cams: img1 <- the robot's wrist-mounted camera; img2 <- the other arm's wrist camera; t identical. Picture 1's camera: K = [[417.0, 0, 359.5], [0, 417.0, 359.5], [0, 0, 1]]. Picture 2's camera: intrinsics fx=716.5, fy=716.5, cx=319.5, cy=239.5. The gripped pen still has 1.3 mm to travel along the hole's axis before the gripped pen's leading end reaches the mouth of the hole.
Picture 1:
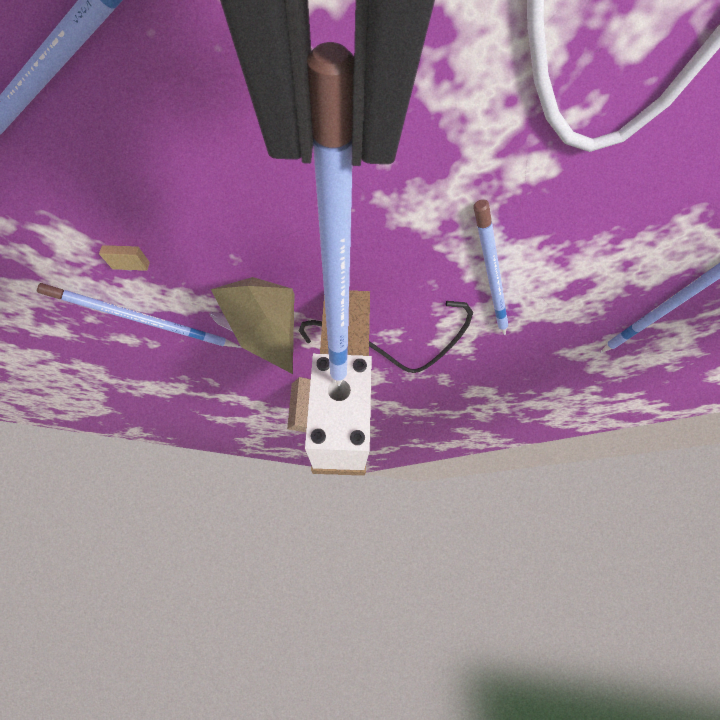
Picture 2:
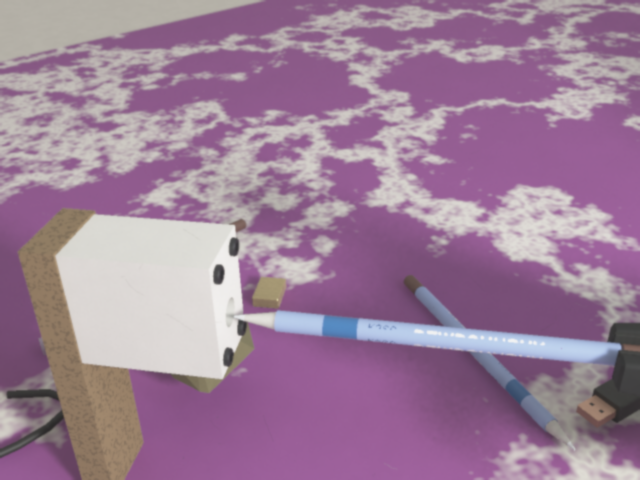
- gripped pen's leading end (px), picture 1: [338, 385]
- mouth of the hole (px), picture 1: [339, 390]
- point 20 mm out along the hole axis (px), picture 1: [338, 374]
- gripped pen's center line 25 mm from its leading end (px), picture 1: [338, 364]
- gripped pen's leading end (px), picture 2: [234, 316]
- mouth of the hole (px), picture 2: [230, 312]
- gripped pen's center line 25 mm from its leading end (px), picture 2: [303, 323]
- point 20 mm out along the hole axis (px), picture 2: [285, 317]
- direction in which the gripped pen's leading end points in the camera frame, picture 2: [-0.98, -0.08, 0.17]
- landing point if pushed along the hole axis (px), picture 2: [230, 316]
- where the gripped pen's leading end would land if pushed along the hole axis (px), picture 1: [338, 386]
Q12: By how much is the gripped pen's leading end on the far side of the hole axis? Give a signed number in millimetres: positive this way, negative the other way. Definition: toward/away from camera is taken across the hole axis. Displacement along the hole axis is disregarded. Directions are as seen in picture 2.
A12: 1.4
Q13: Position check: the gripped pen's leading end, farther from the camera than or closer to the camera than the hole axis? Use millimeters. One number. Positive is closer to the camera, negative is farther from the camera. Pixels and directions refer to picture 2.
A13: -1.4
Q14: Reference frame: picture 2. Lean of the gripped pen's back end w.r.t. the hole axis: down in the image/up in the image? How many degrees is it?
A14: 0.0°
